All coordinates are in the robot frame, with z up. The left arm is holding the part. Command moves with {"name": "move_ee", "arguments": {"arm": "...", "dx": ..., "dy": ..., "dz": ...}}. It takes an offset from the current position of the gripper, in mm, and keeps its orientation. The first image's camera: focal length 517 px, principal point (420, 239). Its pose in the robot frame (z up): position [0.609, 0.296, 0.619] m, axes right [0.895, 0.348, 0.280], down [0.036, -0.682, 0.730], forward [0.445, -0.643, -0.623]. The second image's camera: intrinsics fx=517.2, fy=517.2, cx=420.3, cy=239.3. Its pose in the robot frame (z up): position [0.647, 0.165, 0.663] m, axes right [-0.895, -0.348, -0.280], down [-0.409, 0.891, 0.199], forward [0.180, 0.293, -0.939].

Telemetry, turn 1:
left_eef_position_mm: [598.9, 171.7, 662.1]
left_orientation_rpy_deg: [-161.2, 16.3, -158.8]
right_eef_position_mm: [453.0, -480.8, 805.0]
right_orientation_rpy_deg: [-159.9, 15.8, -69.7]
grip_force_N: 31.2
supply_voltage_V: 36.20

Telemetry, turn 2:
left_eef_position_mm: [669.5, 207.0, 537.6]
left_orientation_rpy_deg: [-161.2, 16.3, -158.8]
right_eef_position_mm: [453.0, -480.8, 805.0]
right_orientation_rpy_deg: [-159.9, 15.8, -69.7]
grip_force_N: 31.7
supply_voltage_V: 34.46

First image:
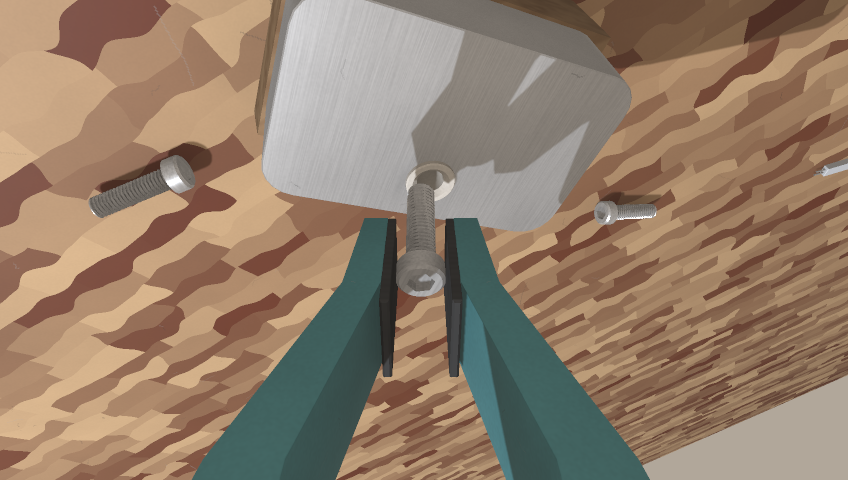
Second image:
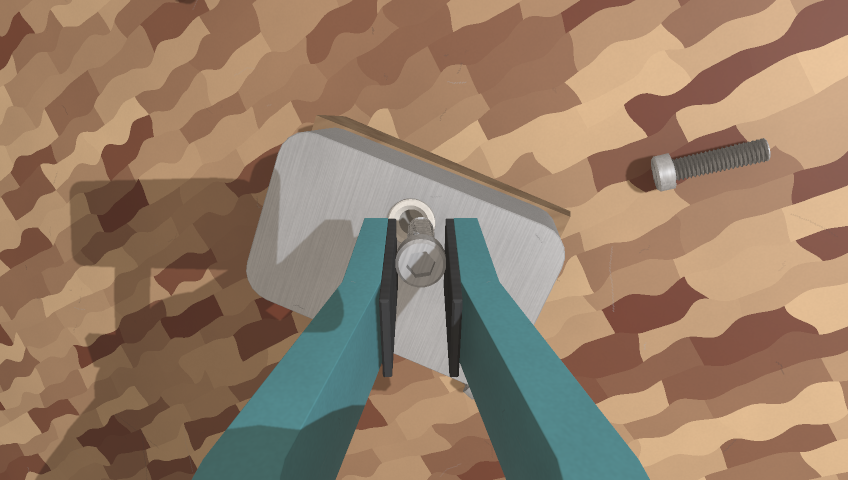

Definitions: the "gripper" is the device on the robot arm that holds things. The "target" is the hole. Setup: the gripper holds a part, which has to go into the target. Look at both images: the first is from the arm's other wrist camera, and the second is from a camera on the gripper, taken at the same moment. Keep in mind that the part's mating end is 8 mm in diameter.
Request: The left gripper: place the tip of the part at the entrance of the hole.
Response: {"name": "move_ee", "arguments": {"arm": "left", "dx": 4.3, "dy": 0.7, "dz": -3.7}}

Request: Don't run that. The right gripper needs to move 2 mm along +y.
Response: {"name": "move_ee", "arguments": {"arm": "right", "dx": 0.0, "dy": 2.0, "dz": 0.0}}

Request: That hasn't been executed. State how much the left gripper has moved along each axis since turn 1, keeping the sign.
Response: [70.6, 35.3, -124.5]

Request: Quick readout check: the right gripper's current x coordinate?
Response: 453.0 mm
